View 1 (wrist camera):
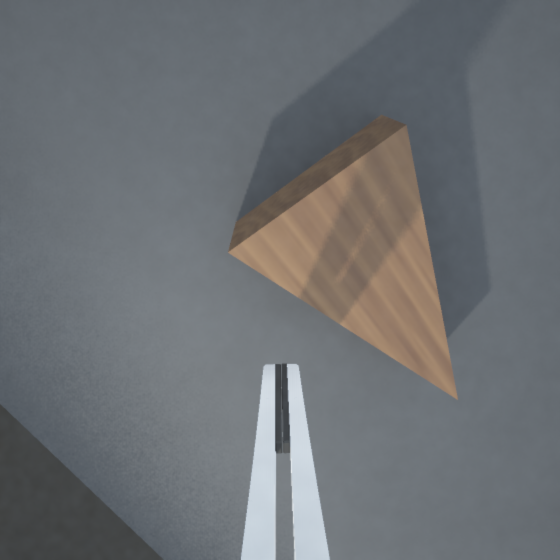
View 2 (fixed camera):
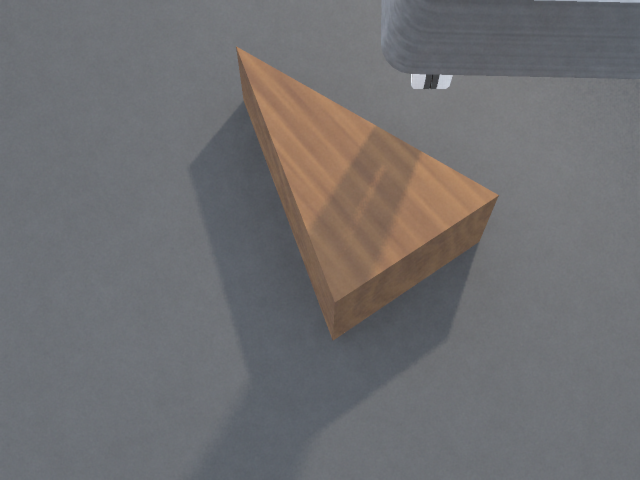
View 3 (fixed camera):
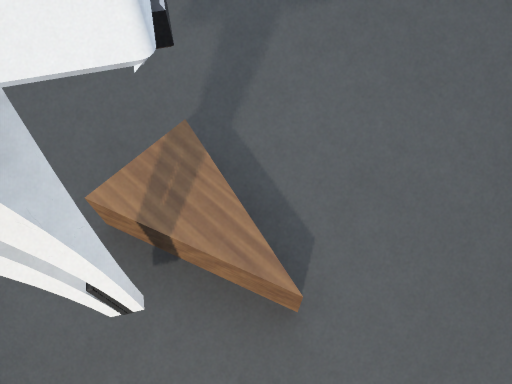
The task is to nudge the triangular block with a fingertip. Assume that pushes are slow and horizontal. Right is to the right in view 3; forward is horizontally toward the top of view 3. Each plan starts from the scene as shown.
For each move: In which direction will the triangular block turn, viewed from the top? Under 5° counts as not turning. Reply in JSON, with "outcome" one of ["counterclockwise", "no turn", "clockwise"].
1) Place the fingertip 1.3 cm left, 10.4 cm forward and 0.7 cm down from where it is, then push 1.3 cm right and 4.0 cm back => {"outcome": "counterclockwise"}
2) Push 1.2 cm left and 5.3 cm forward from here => {"outcome": "clockwise"}
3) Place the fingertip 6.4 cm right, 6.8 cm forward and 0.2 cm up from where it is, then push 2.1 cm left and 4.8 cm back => {"outcome": "clockwise"}
